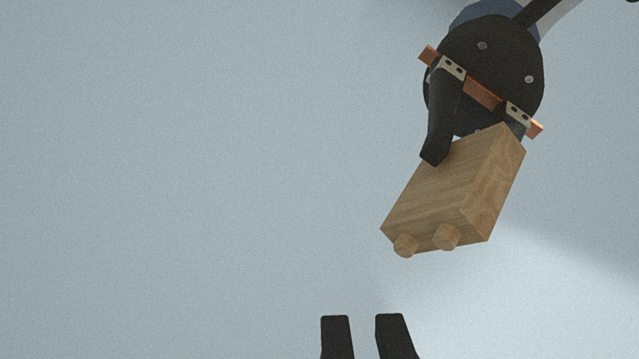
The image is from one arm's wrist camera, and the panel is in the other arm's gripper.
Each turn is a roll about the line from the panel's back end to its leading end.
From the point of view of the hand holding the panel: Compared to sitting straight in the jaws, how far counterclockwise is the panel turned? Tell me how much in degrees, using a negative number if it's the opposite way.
17
